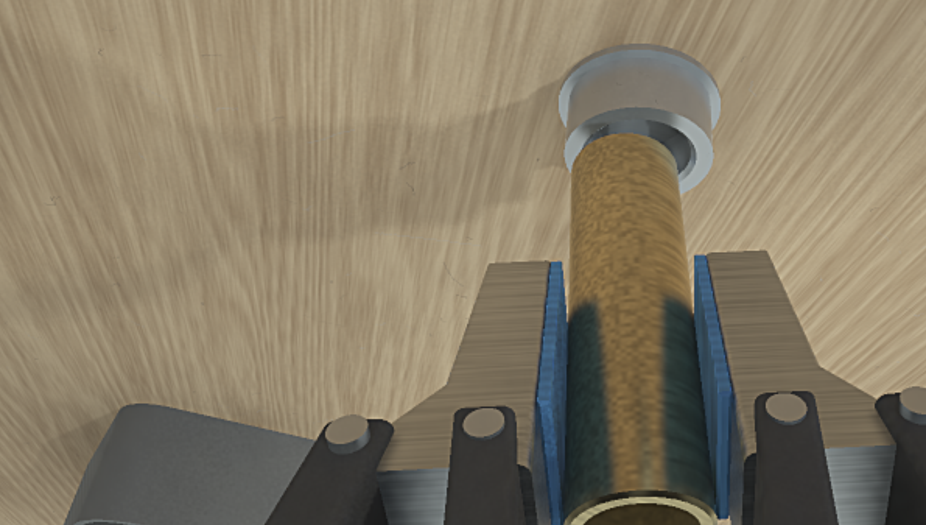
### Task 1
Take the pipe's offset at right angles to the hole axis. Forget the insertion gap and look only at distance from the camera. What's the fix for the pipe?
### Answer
Move it away from the camera.
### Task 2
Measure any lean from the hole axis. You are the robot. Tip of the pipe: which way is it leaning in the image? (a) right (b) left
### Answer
b
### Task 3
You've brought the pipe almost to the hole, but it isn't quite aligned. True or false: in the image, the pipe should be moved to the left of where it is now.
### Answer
False
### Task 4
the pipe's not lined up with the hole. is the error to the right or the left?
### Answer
to the left
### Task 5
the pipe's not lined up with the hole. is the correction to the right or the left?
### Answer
to the right
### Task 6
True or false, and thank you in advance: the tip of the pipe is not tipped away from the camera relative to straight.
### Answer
False
